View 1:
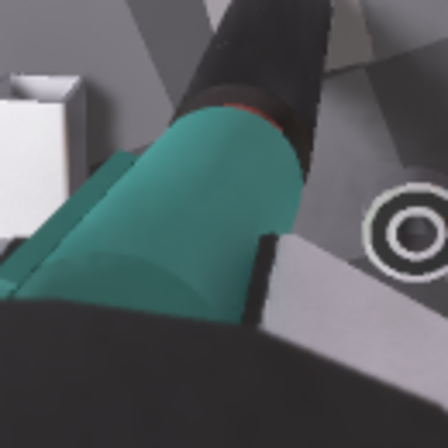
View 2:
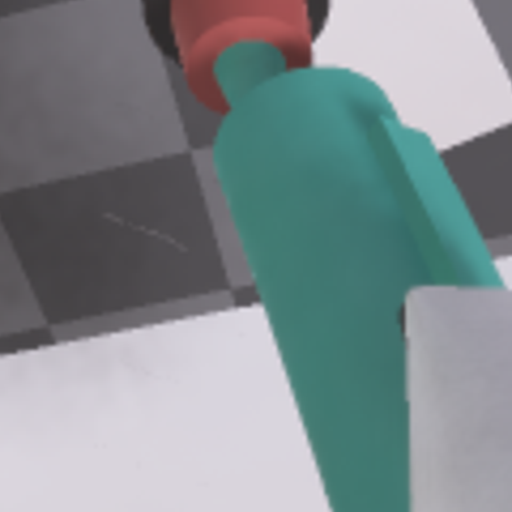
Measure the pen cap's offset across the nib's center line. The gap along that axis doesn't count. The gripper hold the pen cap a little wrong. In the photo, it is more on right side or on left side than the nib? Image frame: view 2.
Right side
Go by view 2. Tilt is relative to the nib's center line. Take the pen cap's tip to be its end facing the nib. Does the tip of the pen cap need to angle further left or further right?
Further right
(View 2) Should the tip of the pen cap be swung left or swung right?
It should be swung right.
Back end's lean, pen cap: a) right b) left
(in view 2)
a
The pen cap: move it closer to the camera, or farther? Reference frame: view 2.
Closer
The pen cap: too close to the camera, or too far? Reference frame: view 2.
Too far
